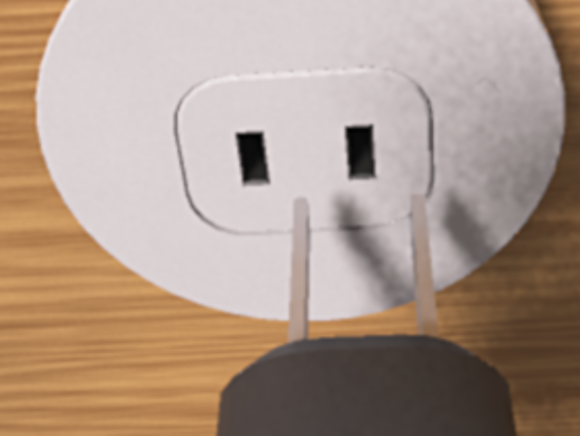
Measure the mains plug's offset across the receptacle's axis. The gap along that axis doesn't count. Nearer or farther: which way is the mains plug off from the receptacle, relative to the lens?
Farther
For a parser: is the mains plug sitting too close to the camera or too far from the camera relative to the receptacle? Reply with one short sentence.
It is too far from the camera.
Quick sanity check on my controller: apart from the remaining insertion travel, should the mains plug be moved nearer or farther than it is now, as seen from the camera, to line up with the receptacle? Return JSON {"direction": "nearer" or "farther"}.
{"direction": "nearer"}
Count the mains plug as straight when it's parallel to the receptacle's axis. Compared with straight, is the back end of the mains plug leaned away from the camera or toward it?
Away from the camera
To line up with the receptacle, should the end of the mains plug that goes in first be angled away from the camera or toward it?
away
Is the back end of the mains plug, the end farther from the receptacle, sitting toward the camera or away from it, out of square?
Away from it
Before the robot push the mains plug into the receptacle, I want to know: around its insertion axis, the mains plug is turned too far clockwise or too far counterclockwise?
Too far clockwise
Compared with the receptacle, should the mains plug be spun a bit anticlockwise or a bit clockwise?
anticlockwise
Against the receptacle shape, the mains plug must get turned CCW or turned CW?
CCW
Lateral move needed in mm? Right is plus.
-6.1 mm
